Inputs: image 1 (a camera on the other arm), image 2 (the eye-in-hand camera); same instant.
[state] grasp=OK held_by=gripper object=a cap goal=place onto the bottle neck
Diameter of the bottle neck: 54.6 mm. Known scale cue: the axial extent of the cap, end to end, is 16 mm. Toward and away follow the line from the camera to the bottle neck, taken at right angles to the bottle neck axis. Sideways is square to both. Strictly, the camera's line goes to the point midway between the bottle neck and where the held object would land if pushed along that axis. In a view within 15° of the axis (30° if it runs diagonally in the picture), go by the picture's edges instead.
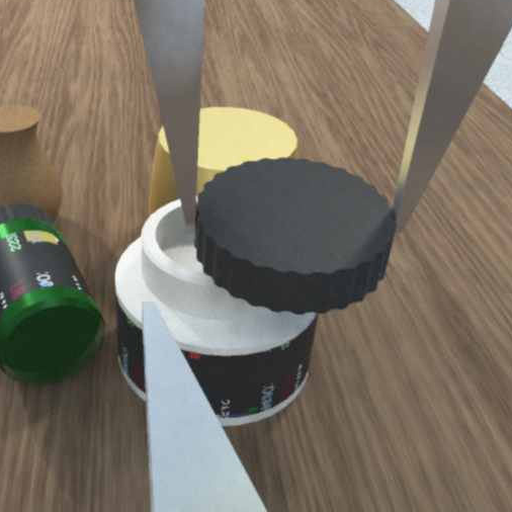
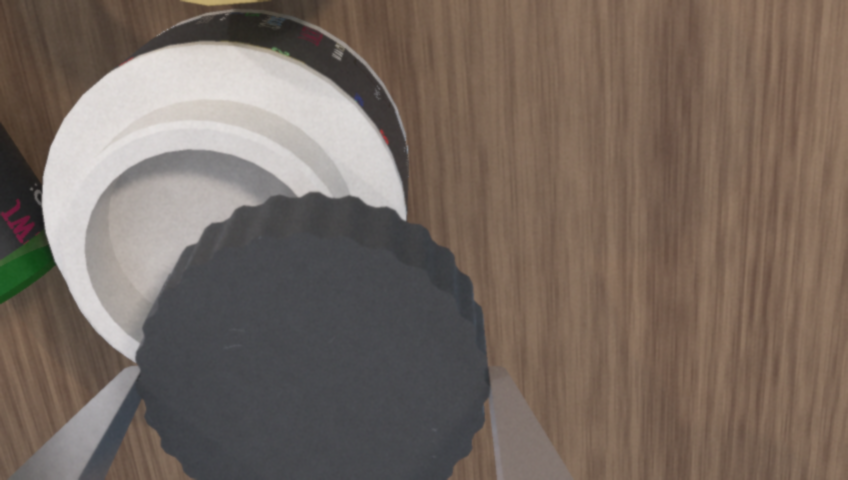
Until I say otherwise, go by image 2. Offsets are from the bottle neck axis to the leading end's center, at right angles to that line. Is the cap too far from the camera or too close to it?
Too far from the camera, by 5 mm.
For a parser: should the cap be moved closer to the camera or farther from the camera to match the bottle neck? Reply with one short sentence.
It should be moved closer to the camera.
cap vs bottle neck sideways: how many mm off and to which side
25 mm, right
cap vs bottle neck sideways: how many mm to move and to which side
25 mm, left
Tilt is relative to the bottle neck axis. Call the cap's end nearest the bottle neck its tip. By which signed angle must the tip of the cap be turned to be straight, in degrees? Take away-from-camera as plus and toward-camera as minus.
+3°
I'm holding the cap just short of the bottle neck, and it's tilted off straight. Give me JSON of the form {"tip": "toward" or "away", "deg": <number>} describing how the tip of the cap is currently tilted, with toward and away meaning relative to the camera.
{"tip": "toward", "deg": 3}
